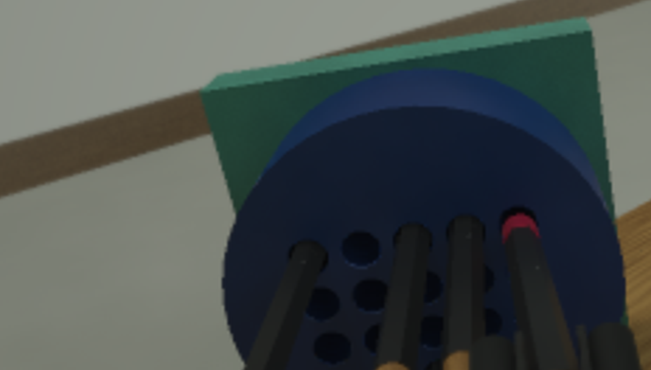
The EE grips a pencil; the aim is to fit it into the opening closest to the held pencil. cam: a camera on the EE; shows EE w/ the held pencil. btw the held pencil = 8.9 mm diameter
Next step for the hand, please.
Swing the pencil's rear end 9° away from the camera, pivoting on its leading end. Move the pencil 1.5 mm toward the camera. Then push it straight in.
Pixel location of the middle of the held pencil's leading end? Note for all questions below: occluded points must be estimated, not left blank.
[519, 230]
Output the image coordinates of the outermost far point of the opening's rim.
[519, 241]
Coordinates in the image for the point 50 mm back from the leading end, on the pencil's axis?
[533, 291]
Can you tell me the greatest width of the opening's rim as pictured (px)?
38 px
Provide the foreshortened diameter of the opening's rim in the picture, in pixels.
35 px
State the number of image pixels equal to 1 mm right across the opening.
3.9
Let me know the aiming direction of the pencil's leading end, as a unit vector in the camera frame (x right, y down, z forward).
[-0.09, -0.21, 0.97]
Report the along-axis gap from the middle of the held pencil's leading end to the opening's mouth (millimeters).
0.7 mm
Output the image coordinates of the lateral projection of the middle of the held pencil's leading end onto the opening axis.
[518, 225]
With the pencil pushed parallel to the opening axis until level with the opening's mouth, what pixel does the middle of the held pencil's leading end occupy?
[519, 229]
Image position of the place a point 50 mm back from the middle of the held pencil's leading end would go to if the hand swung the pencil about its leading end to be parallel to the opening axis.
[530, 327]
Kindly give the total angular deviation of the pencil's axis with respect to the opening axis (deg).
9°
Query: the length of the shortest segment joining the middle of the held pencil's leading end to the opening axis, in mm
1.5 mm
